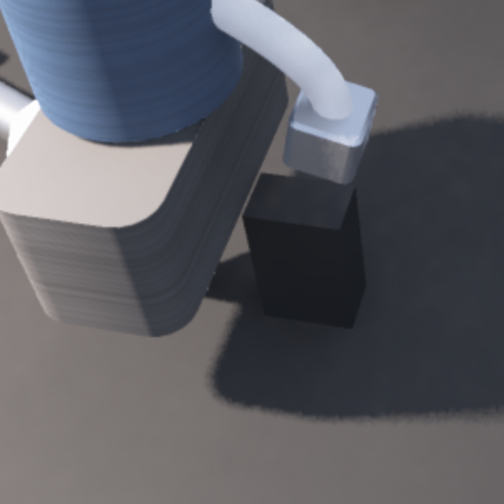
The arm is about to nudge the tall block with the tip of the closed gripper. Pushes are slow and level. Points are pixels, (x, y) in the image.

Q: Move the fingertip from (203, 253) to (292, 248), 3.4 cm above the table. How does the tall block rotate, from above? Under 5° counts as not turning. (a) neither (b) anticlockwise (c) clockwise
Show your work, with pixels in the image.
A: In the image, it goes mostly right.
The center of mass is at (307, 253). Projected to the push's height, it's at (307, 247).
The push's line passes through the center of mass.
Pushing right, through the center of mass, slides it with almost no turn.
Answer: a
